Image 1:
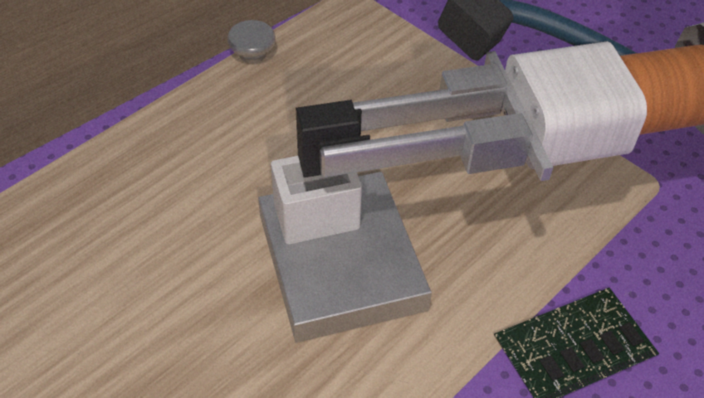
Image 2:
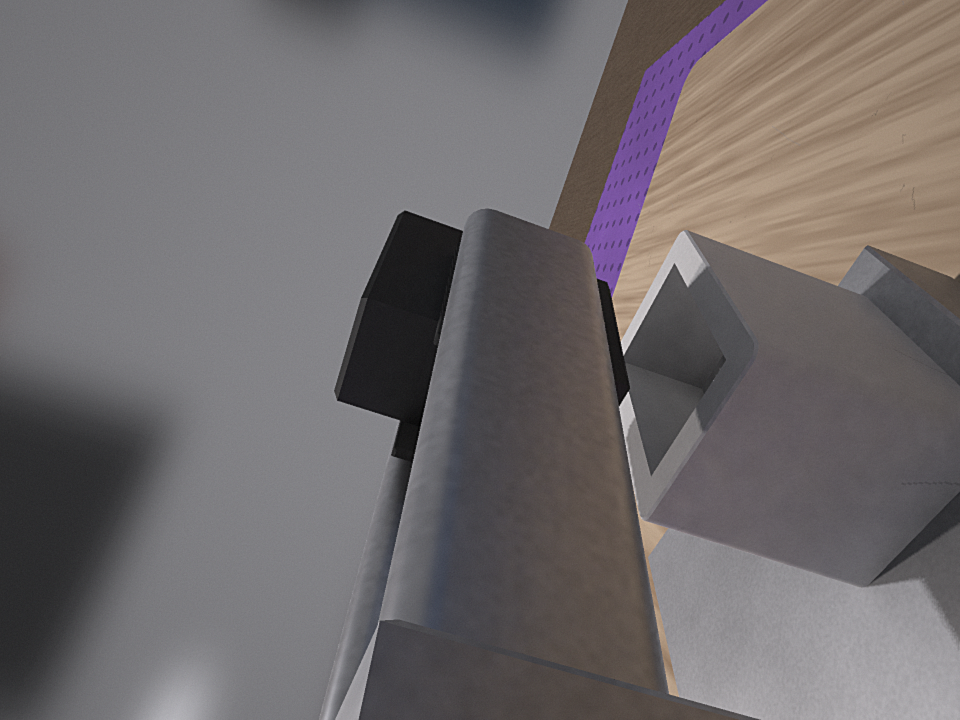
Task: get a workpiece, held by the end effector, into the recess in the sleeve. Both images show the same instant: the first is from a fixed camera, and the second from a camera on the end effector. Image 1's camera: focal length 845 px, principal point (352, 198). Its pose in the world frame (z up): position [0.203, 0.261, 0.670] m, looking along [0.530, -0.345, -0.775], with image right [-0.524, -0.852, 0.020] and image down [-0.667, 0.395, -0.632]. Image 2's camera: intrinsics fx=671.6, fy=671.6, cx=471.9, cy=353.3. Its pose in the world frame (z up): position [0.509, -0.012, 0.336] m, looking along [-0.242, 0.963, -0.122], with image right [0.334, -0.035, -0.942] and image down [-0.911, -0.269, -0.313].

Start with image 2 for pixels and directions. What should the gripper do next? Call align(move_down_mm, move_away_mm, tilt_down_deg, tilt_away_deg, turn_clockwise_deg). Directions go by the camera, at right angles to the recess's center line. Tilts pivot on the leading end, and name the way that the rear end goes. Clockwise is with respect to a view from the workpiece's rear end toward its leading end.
align(-5.8, 4.1, 0, 0, -3)
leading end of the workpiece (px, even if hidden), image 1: (327, 162)
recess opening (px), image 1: (315, 174)
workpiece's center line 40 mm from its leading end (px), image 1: (327, 114)
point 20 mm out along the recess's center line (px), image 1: (315, 151)
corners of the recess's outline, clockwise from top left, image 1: (281, 165), (340, 154), (350, 182), (290, 195)
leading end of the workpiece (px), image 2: (596, 373)
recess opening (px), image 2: (663, 360)
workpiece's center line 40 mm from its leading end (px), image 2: (368, 296)
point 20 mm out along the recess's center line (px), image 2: (558, 324)
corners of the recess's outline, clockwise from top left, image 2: (674, 262), (726, 360), (651, 476), (620, 361)
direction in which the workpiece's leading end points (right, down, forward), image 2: [0.94, 0.31, 0.12]
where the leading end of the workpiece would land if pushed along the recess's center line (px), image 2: (661, 395)
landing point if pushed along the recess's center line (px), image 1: (327, 176)
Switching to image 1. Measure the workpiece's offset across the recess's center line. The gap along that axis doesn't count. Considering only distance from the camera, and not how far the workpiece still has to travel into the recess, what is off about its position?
It is too close to the camera
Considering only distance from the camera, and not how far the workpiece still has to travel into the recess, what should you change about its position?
Move it farther from the camera
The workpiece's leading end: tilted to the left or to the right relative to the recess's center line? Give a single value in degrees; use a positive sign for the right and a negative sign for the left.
0
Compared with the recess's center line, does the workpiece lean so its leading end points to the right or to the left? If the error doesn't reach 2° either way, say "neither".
neither
